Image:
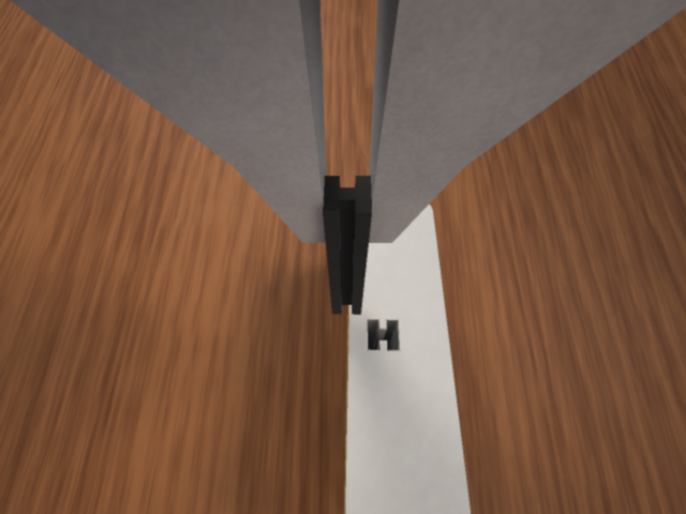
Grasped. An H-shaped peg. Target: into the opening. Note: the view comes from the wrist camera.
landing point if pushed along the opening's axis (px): (346,306)
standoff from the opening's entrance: 5 mm
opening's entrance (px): (383,334)
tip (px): (346,301)
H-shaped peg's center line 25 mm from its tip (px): (346,264)
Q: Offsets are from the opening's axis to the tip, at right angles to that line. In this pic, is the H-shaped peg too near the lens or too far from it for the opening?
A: Too far
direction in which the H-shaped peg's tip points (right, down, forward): [0.03, 0.50, 0.86]
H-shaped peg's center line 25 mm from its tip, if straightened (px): (346,263)
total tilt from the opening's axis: 0°
